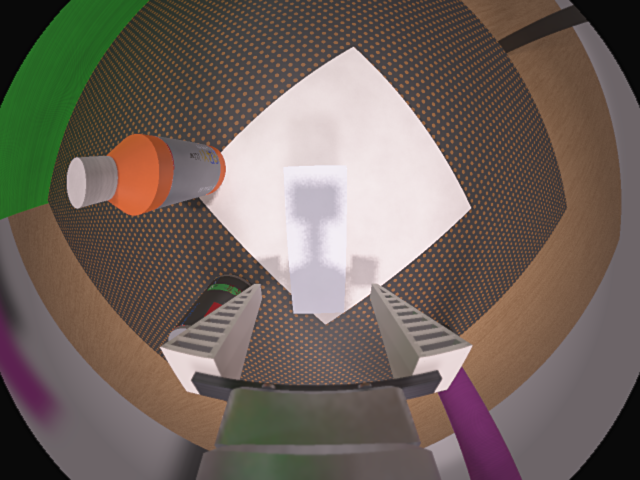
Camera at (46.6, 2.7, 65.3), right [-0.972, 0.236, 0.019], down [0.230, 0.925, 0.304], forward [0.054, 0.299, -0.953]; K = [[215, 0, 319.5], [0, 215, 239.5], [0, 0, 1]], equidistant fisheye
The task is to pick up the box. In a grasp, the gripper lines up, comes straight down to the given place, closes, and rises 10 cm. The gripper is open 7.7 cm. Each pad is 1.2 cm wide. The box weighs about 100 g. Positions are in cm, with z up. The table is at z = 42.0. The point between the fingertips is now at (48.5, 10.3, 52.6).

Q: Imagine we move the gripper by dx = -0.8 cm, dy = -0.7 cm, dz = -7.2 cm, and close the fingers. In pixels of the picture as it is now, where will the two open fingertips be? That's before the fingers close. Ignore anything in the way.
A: (283, 245) and (360, 245)

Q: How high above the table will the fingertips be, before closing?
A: 3.4 cm

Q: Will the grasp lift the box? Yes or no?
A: Yes
